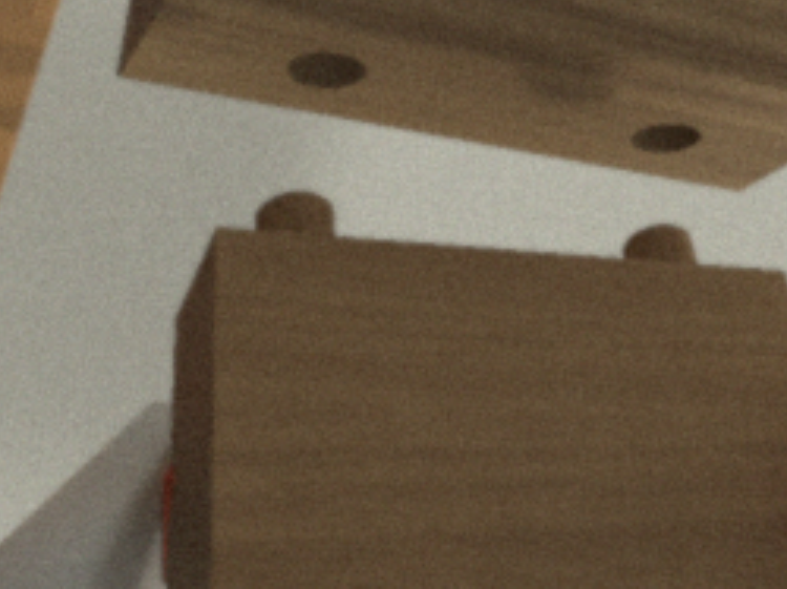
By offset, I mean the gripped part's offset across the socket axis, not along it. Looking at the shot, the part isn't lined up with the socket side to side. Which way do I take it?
Right

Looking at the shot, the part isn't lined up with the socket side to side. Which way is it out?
Left

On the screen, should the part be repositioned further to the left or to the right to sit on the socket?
It should be repositioned further to the right.

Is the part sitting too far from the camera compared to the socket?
Yes

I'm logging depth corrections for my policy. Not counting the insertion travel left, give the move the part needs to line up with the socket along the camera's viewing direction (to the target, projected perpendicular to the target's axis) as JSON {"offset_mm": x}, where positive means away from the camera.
{"offset_mm": -5}

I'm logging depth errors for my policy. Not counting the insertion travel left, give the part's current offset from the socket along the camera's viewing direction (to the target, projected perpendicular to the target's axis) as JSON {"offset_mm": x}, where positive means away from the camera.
{"offset_mm": 5}

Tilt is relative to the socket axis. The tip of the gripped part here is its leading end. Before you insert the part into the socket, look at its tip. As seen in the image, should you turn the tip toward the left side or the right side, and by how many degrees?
The right side, 8 degrees

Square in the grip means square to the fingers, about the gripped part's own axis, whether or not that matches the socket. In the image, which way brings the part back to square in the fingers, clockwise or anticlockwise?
anticlockwise

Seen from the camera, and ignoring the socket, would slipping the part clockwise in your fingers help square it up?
No

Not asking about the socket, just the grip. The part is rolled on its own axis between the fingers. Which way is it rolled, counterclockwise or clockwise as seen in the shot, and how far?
Clockwise, 23°

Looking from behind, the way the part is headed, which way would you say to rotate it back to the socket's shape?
Clockwise.

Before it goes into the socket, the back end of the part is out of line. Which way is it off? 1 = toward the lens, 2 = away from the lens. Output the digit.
1
